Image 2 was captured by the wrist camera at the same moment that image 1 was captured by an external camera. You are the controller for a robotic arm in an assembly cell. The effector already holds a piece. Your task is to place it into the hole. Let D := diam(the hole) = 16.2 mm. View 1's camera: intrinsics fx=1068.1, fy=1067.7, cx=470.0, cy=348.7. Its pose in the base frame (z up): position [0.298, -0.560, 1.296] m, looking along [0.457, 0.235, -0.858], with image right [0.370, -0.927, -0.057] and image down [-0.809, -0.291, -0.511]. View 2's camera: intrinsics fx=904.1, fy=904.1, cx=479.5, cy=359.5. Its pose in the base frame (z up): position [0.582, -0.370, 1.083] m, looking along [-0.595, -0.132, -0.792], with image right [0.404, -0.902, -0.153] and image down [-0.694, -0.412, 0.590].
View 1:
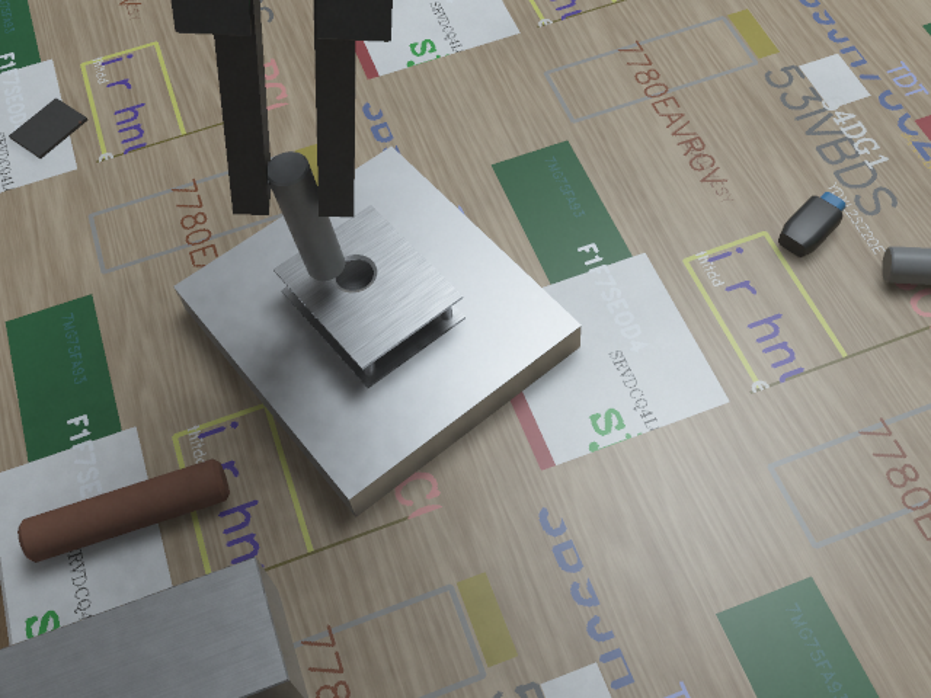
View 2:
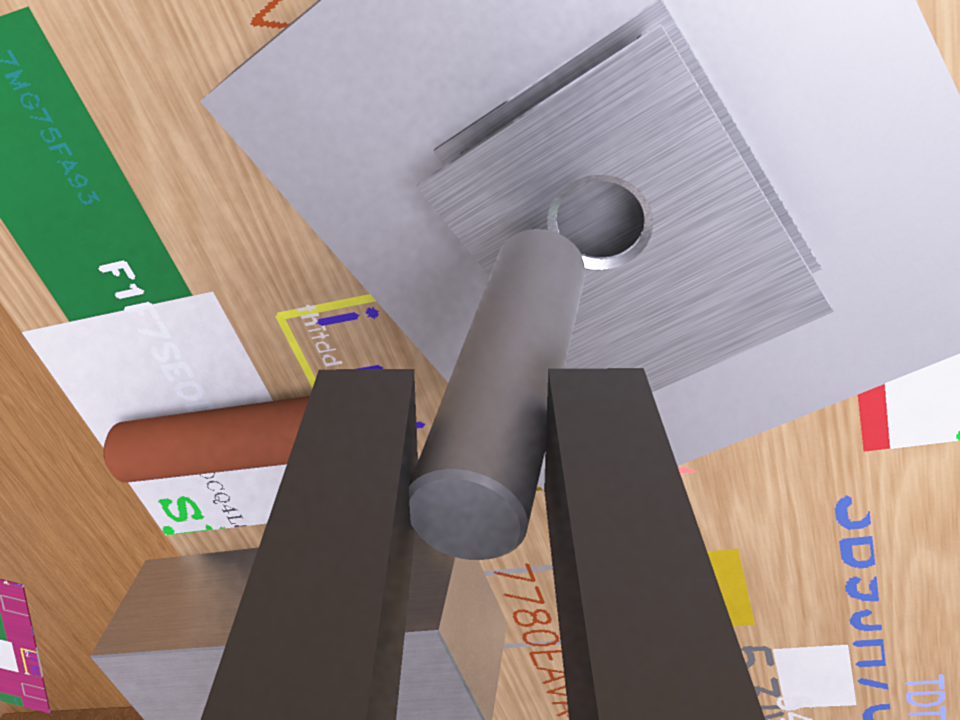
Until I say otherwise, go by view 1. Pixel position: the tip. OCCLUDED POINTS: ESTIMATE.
(326,265)
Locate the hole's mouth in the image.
(354,273)
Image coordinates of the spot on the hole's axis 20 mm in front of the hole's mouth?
(346,244)
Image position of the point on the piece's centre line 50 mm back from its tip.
(295,188)
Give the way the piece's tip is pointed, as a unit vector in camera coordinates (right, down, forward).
[0.11, 0.50, 0.86]
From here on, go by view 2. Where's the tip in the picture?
(541,266)
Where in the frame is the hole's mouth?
(599,223)
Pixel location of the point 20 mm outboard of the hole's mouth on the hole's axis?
(594,280)
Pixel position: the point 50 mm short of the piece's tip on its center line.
(483,456)
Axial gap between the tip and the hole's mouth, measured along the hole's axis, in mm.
11.4 mm
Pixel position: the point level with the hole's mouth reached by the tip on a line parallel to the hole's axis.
(547,235)
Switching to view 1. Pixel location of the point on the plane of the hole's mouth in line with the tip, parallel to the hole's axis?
(331,281)
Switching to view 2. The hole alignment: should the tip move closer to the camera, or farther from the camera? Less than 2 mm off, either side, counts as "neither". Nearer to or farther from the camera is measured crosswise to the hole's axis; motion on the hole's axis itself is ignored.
closer
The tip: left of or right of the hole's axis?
left
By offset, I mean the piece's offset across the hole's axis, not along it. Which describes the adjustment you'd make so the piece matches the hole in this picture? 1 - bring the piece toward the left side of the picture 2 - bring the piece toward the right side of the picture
2
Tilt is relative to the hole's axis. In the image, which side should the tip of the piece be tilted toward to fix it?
Left
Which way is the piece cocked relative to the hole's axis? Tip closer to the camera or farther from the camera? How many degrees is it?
closer, 0.7°
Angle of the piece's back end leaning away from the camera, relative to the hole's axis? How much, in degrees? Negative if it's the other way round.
0.7
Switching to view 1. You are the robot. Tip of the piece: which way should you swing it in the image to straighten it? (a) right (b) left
b
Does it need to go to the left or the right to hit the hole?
right
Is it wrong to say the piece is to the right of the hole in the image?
Yes
